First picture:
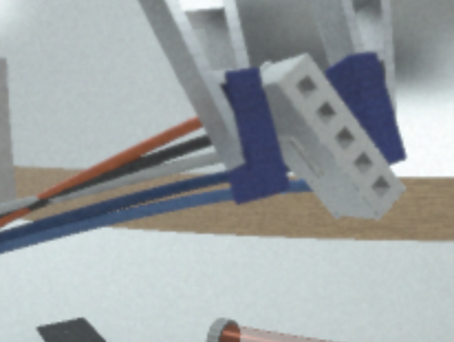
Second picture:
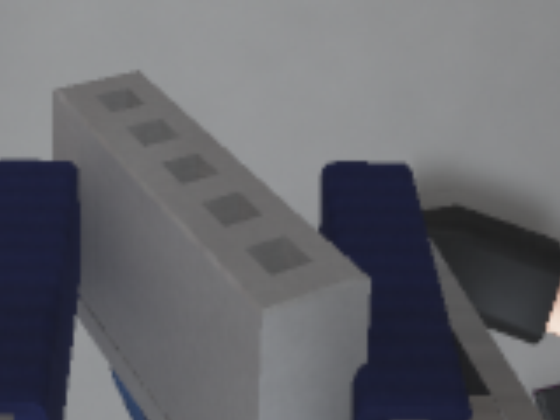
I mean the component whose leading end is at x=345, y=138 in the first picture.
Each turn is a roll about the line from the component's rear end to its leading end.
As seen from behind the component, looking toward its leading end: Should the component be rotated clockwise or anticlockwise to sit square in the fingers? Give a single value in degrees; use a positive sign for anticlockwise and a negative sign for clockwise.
30
